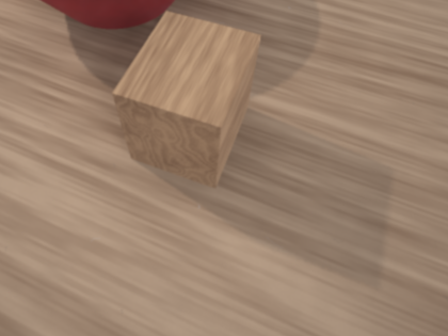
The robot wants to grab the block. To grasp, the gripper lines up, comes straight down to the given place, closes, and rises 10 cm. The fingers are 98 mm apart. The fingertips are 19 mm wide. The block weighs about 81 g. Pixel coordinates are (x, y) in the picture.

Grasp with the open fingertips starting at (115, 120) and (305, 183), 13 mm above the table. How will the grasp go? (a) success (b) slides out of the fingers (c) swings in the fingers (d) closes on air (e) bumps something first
a
